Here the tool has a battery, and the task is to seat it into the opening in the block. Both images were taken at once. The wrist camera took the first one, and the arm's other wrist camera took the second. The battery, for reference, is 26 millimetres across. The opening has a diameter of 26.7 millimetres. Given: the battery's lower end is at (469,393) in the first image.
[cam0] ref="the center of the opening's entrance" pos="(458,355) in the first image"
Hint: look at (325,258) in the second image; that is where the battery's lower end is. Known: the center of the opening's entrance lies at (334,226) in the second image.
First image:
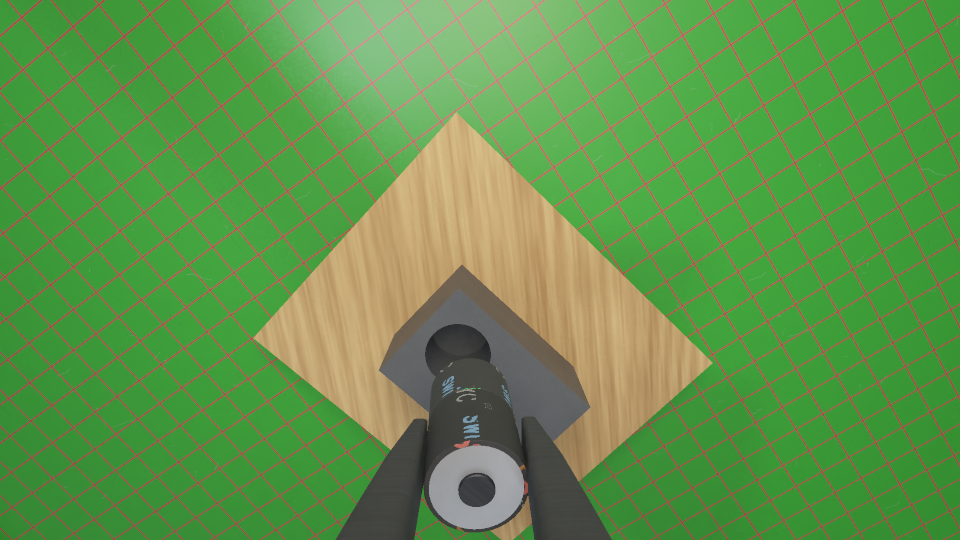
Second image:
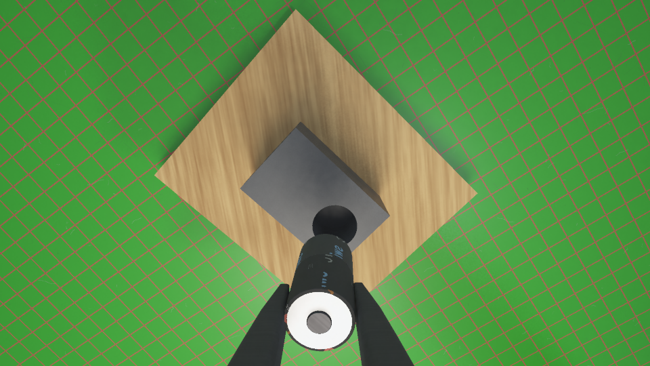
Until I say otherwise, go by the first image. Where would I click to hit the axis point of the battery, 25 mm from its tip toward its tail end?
(472,433)
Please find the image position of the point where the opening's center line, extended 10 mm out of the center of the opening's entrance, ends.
(457,365)
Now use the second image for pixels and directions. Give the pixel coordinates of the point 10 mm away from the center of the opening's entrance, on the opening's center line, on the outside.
(335,233)
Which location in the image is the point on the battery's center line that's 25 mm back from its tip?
(323,284)
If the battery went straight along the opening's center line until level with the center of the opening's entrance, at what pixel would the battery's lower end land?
(325,229)
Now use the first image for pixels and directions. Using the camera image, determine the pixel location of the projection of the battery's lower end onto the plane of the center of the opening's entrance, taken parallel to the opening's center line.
(471,350)
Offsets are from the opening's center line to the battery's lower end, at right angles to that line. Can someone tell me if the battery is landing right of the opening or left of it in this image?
It's landing right of it.
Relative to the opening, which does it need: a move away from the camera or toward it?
away
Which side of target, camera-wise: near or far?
Near.
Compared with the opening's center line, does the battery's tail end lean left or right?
right
